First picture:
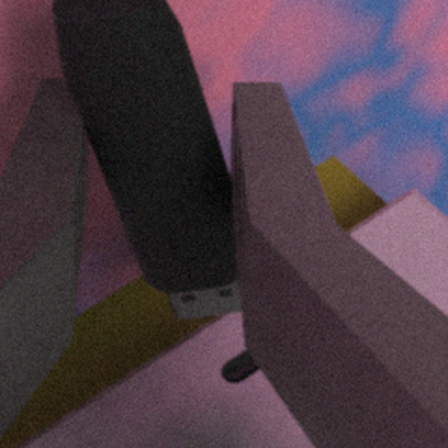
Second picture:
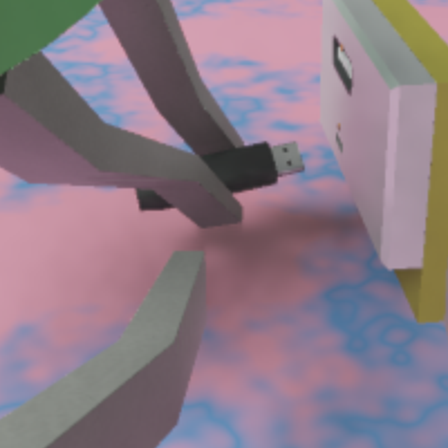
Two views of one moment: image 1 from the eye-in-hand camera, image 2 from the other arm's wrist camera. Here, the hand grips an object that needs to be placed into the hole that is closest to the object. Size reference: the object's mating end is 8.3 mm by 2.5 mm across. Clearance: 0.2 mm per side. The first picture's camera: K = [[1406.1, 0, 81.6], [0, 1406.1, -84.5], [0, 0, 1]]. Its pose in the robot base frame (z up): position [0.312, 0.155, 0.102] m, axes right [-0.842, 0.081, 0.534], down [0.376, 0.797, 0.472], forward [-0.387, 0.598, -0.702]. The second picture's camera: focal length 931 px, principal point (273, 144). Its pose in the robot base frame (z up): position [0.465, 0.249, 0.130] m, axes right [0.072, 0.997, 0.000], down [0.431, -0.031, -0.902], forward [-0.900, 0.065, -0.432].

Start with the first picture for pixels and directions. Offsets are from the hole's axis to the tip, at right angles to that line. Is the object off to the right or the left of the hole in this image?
The left
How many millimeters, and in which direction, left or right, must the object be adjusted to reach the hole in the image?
3.7 mm, right
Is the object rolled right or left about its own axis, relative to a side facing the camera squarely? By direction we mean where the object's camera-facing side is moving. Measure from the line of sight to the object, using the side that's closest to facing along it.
left
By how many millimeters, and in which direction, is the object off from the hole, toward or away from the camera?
0.9 mm toward the camera
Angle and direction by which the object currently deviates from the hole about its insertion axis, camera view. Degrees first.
35.7° clockwise
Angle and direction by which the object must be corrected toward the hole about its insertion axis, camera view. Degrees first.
35.7° counterclockwise
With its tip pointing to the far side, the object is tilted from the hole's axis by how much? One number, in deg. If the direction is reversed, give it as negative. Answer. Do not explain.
-3.7
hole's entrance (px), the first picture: (256, 356)
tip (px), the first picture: (214, 306)
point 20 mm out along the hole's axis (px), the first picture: (245, 234)
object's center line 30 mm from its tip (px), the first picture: (136, 88)
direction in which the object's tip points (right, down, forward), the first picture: [0.28, 0.79, 0.55]
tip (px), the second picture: (300, 155)
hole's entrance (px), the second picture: (339, 142)
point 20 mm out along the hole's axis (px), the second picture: (259, 147)
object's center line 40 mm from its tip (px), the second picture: (139, 192)
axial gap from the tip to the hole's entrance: 1.04 cm
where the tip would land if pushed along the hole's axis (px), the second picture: (342, 153)
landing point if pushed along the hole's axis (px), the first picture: (221, 366)
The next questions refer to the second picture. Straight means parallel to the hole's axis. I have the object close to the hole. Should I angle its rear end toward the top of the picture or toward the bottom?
Top
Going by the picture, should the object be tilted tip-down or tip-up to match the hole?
tip-down
